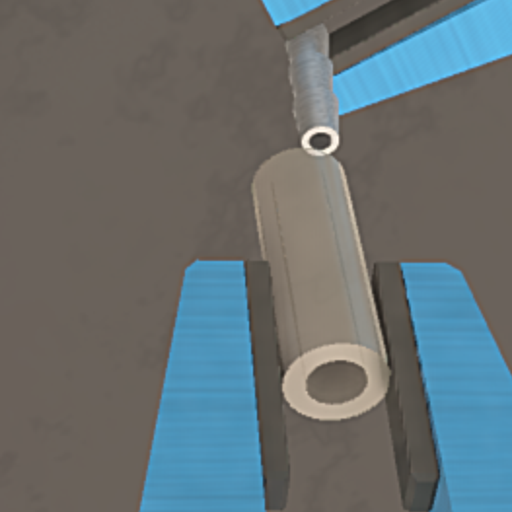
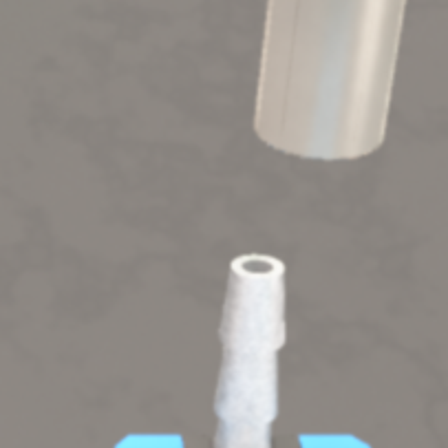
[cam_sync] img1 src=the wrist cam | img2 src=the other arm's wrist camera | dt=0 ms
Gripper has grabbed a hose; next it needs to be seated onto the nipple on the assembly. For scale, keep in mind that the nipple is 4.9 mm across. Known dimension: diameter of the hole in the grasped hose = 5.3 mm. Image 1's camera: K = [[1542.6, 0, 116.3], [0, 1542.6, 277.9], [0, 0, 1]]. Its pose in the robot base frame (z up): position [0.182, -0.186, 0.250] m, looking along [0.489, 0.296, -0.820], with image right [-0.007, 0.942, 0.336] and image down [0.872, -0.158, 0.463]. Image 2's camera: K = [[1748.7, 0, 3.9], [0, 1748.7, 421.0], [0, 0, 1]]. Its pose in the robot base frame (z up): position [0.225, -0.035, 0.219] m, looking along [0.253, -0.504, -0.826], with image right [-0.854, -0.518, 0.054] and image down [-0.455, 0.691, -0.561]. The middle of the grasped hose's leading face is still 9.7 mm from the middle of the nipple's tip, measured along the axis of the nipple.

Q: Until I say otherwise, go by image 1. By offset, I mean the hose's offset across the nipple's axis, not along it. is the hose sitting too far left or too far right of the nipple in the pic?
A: too far left

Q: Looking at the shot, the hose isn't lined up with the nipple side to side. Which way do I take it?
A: Right

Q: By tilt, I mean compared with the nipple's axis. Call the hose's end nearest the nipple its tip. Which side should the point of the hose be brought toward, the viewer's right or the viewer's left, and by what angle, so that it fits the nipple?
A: The viewer's right, 2°

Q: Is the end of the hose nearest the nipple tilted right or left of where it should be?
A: left

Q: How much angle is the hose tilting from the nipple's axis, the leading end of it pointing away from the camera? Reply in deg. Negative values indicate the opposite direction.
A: 2

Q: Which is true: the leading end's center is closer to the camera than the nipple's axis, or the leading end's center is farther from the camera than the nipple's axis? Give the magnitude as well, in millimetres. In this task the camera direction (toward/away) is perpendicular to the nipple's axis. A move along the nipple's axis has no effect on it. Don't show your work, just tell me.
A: closer, 3.1 mm

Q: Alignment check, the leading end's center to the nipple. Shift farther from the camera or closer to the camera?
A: farther
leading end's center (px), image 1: [298, 183]
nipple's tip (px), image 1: [320, 141]
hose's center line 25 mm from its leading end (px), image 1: [332, 363]
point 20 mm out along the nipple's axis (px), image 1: [339, 276]
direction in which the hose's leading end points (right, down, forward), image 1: [-0.03, -0.66, 0.75]
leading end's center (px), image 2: [317, 134]
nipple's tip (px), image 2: [257, 266]
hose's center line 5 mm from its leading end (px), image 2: [327, 68]
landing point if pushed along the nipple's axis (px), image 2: [305, 256]
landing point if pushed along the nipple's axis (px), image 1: [290, 121]
